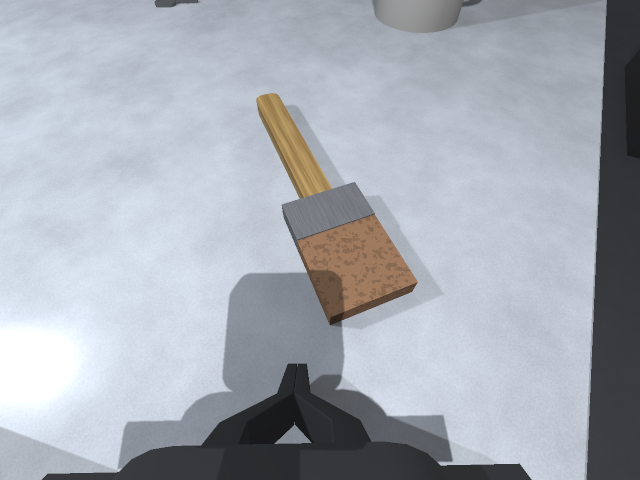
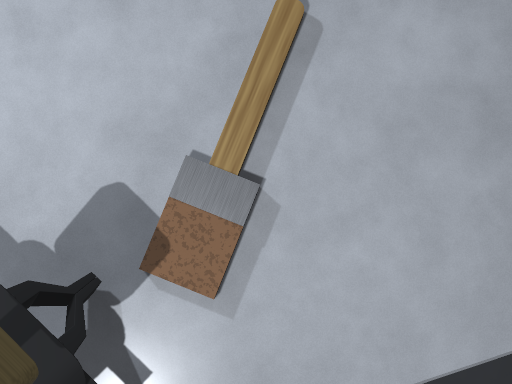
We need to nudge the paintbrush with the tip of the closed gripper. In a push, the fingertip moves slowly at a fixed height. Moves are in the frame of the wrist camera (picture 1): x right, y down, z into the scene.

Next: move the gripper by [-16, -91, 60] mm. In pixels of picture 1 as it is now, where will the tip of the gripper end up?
[278, 187]

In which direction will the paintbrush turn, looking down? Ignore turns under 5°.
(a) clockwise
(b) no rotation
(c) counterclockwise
b

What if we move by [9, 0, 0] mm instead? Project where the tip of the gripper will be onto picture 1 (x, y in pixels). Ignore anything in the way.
[318, 377]
